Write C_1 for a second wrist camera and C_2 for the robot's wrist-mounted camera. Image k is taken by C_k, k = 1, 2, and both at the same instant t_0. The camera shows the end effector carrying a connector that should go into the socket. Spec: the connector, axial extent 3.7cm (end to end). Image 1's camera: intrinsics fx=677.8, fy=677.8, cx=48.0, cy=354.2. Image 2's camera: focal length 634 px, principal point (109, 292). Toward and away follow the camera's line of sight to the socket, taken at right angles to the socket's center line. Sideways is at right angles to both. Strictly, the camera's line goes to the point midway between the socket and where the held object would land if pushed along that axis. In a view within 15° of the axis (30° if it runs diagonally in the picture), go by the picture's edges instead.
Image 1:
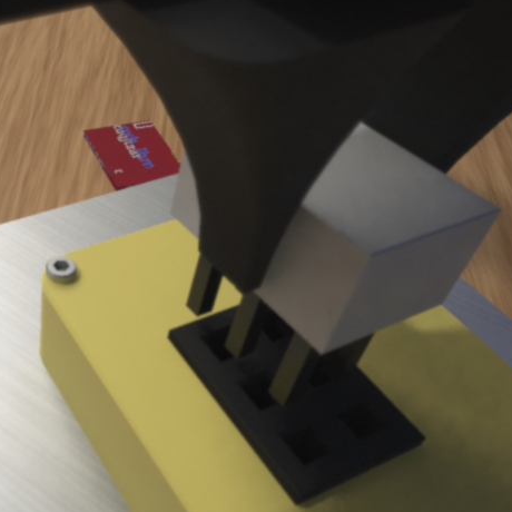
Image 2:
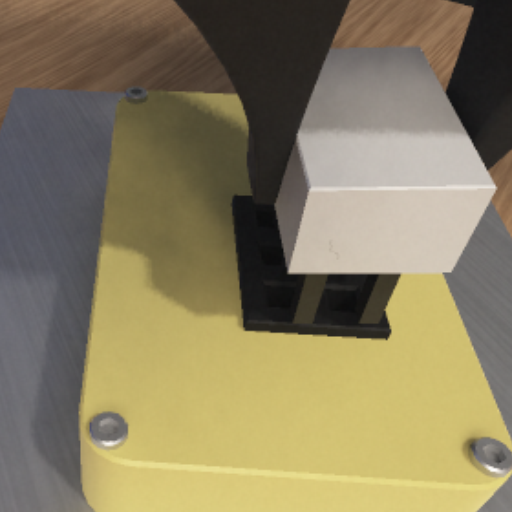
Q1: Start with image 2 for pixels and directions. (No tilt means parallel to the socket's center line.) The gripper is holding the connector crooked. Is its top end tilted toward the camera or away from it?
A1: toward
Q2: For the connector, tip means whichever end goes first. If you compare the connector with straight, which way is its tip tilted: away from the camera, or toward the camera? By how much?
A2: Away from the camera, 4.6 degrees
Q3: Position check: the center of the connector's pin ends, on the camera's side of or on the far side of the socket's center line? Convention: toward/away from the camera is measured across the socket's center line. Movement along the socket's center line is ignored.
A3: camera's side
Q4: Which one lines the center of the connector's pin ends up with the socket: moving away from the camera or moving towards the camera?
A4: away
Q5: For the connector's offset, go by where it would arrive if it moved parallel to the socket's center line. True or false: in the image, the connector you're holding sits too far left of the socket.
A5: False
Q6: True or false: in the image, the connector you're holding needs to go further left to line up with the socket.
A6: True
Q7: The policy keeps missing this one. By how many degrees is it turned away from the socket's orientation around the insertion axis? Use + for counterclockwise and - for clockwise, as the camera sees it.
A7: 2.0°
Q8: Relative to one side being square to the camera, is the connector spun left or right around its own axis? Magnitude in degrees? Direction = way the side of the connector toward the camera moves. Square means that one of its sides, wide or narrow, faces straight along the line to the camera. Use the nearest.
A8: right, 22.0 degrees
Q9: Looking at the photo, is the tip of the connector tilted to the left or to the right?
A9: To the right.
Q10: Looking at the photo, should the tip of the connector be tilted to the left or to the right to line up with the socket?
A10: To the left.
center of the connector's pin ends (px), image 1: (264, 339)
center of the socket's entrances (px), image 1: (291, 379)
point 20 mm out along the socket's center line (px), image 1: (330, 304)
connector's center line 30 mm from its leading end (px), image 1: (320, 199)
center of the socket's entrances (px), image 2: (304, 255)
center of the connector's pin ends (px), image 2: (322, 268)
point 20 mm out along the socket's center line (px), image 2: (329, 177)
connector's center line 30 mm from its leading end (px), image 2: (360, 144)
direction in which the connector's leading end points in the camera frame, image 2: [0.05, 0.64, 0.76]
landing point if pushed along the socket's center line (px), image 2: (317, 281)
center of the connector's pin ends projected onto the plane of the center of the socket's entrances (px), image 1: (258, 352)
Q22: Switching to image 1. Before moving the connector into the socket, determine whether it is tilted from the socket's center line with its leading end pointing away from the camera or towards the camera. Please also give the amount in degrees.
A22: towards, 4.8 degrees
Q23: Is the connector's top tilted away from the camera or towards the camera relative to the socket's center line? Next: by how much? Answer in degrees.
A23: away, 4.8 degrees
